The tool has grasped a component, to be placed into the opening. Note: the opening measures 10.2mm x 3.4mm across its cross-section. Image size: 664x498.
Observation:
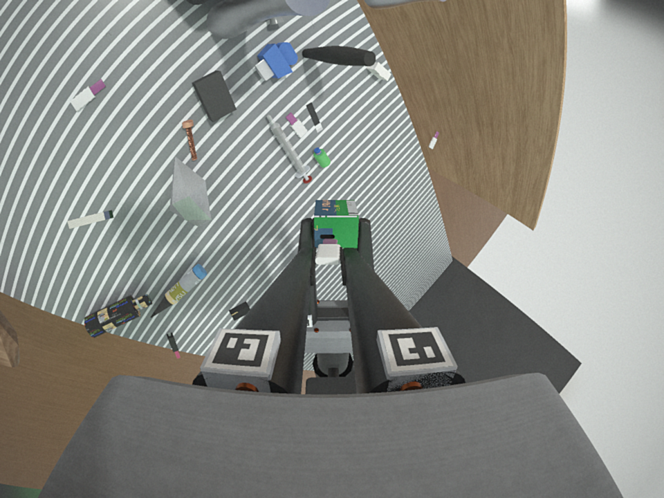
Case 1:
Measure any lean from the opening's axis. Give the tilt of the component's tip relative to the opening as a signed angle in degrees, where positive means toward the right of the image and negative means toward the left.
+3°
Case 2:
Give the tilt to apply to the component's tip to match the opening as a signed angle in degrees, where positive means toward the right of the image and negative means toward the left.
-3°
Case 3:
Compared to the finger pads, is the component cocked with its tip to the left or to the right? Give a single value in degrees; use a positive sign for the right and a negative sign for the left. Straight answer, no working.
4
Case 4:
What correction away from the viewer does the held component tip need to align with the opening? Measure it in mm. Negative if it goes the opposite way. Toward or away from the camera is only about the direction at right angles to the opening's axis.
0.3
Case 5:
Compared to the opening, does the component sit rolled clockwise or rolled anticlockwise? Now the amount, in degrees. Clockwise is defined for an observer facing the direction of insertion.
0 degrees
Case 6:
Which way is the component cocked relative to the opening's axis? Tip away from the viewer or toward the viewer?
Away
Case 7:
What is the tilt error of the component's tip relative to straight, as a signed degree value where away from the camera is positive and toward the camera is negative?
+9°
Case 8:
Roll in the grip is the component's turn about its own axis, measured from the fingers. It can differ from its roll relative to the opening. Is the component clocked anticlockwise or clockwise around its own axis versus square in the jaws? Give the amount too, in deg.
0 degrees
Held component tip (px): (330, 240)
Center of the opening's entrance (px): (327, 236)
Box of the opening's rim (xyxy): [319, 234, 334, 238]
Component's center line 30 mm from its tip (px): (327, 258)
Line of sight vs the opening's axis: 27 degrees
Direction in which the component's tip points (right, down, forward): [0.06, -0.35, 0.93]
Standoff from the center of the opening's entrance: 6.3 mm
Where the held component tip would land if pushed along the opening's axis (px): (330, 236)
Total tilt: 10 degrees
